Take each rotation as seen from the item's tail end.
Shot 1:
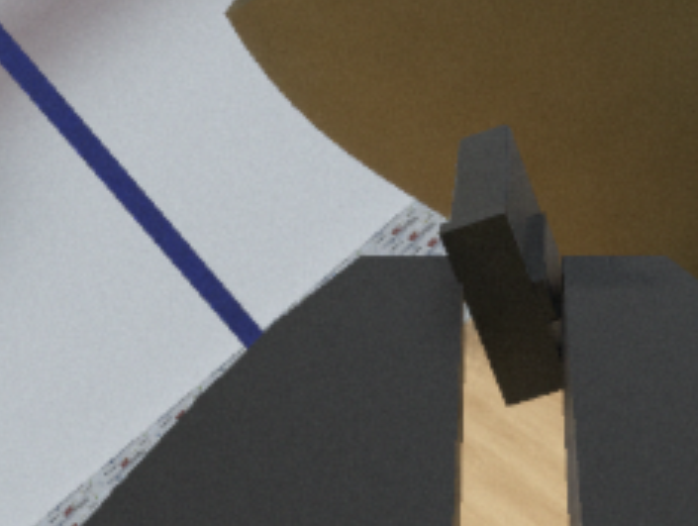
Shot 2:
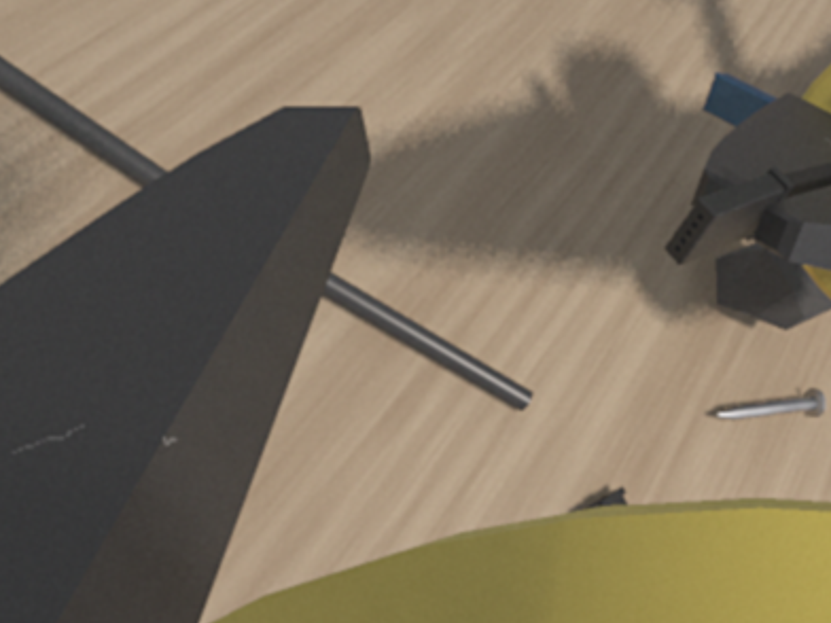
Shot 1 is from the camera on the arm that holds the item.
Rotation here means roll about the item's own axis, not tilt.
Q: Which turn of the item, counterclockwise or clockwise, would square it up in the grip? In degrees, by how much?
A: 19° clockwise
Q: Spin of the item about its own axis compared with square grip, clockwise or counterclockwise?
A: counterclockwise
